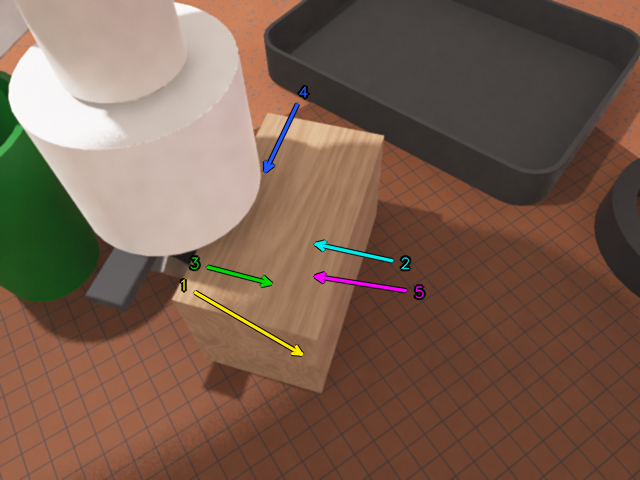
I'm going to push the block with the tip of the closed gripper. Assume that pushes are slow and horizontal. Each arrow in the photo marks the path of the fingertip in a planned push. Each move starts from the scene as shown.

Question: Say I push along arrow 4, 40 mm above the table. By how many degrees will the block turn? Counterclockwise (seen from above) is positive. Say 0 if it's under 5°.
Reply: 13

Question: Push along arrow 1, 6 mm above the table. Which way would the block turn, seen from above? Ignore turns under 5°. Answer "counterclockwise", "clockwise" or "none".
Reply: counterclockwise
